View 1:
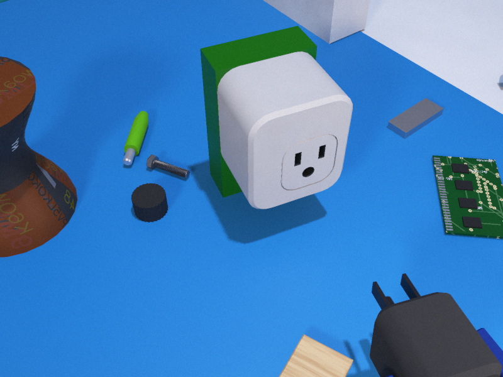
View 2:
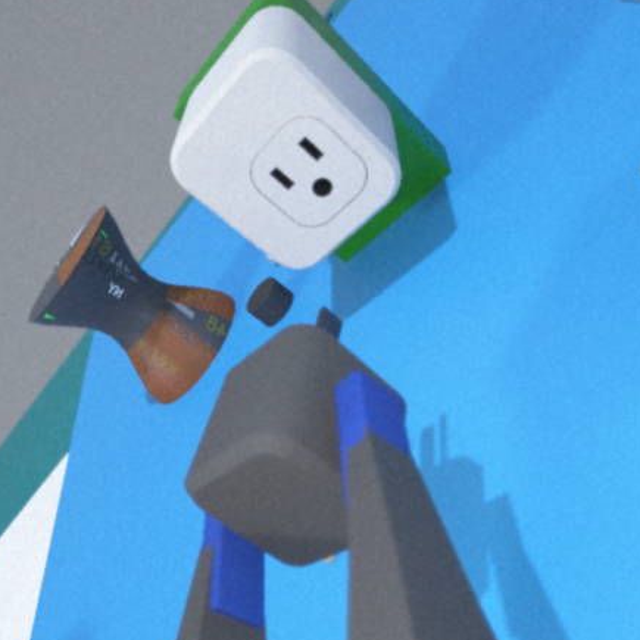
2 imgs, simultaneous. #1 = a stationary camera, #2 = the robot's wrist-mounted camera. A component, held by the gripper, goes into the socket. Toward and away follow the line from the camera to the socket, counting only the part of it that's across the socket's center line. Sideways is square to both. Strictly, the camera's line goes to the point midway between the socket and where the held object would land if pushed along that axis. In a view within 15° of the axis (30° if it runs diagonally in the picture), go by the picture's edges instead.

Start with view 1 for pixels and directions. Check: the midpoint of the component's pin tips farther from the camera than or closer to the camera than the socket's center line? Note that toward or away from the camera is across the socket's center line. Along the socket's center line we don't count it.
farther
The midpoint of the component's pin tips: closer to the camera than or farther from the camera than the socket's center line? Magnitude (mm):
farther, 7.4 mm
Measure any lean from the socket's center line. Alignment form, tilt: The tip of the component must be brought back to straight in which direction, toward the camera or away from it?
The tip must be brought back 9° toward the camera.
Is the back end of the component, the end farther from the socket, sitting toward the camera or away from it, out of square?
Toward the camera
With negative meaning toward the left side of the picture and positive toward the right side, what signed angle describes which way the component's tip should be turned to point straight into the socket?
-3°
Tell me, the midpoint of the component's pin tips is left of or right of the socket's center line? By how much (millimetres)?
left, 4.7 mm
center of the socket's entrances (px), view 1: (309, 163)
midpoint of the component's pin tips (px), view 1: (386, 290)
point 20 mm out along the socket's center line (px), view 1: (329, 191)
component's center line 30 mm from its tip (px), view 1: (424, 352)
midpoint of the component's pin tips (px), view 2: (328, 341)
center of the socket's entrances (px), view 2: (308, 175)
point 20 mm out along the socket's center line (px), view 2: (307, 208)
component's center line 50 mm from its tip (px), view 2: (284, 508)
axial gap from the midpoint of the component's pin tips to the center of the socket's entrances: 70.8 mm
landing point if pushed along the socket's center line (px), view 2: (327, 194)
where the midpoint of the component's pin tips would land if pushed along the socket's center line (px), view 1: (306, 176)
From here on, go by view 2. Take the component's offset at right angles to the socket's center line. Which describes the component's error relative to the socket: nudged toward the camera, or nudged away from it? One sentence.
It's nudged away from the camera.
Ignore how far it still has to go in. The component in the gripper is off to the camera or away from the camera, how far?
Away from the camera, 6.6 mm.
